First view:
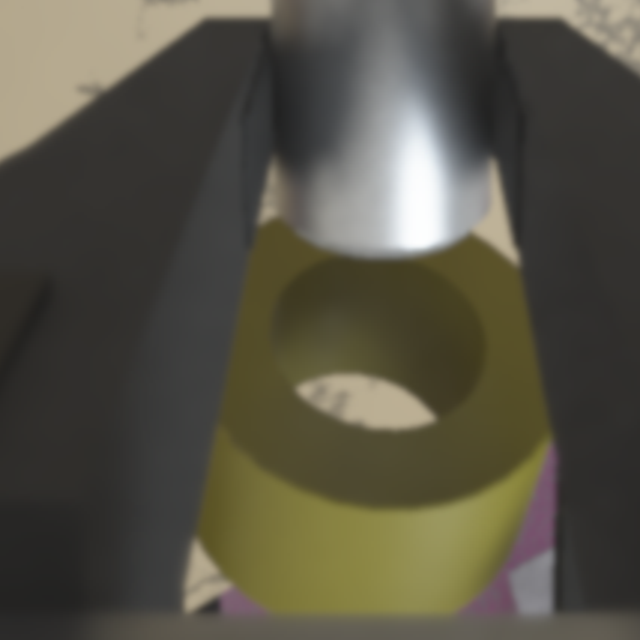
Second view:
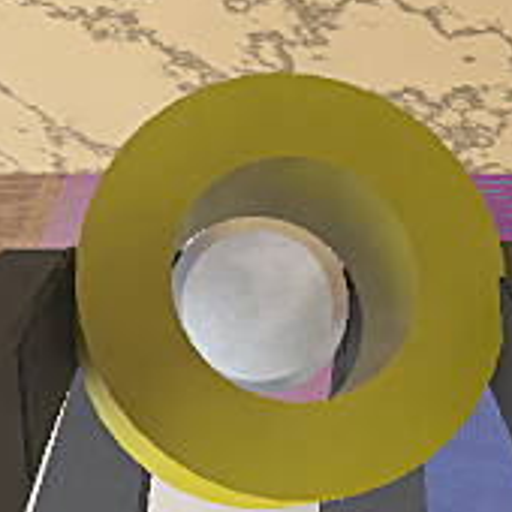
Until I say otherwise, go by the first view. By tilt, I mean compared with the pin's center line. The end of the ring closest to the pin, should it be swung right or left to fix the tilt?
It should be swung left.

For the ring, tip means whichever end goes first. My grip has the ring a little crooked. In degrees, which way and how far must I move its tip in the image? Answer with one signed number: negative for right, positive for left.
7.8°

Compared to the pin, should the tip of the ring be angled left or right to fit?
Left.

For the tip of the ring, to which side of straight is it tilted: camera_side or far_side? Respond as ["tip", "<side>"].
["tip", "camera_side"]

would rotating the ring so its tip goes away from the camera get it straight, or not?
yes
